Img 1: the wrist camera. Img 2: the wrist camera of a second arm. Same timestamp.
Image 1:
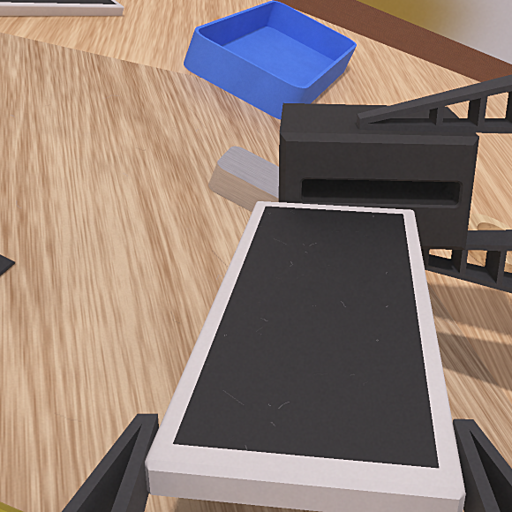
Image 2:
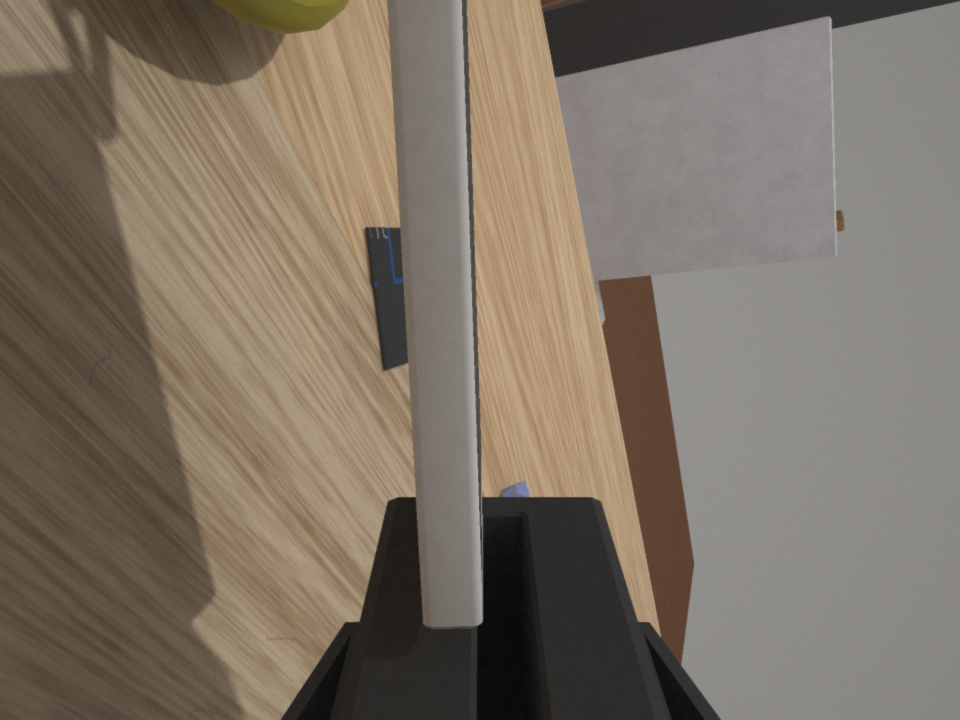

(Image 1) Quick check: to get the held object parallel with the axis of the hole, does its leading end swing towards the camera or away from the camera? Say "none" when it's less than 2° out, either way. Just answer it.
none
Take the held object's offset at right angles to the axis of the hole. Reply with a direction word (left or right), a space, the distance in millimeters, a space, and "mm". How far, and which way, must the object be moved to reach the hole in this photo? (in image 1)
right 17.3 mm
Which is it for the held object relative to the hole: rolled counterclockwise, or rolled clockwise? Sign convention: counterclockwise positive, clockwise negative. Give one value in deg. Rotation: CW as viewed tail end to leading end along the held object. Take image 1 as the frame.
0
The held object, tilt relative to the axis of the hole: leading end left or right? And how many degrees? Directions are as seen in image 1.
6° right
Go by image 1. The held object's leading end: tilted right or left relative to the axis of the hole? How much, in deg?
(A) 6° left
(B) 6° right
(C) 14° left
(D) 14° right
B
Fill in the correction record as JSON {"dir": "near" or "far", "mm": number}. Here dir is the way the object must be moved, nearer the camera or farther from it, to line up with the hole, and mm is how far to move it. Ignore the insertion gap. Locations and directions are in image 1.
{"dir": "near", "mm": 2.6}
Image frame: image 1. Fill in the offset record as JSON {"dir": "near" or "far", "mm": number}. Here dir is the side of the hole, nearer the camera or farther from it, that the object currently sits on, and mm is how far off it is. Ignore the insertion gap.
{"dir": "far", "mm": 2.6}
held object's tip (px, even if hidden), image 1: (334, 214)
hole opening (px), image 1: (380, 193)
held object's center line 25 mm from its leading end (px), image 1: (330, 247)
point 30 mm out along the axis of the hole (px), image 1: (393, 227)
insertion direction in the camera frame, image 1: [0.00, -0.34, 0.94]
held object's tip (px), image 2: (459, 534)
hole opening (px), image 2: (505, 612)
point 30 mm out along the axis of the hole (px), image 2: (508, 427)
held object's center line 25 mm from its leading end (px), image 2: (453, 391)
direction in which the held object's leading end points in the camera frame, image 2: [0.03, 0.97, 0.24]
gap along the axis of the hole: 2.8 mm
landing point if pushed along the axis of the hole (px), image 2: (459, 548)
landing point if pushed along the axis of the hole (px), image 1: (333, 211)
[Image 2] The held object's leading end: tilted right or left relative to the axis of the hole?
right
